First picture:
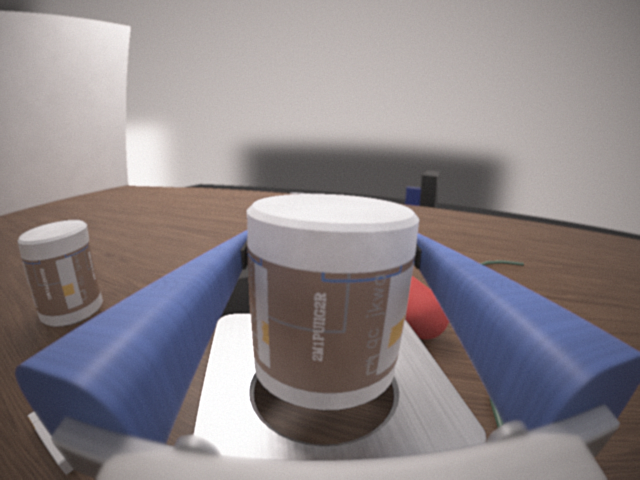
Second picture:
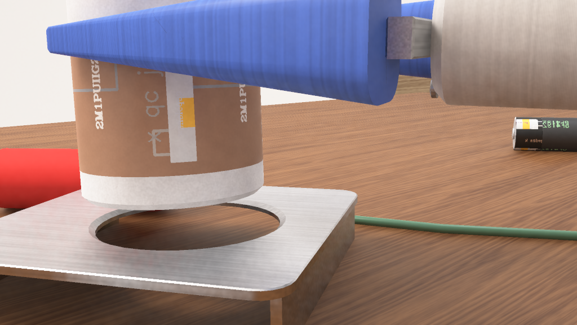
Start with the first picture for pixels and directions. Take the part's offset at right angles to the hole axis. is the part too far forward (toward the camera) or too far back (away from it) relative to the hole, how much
too far back, 5 mm
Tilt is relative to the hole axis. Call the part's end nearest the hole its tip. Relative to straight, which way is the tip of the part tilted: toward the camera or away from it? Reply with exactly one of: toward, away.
toward
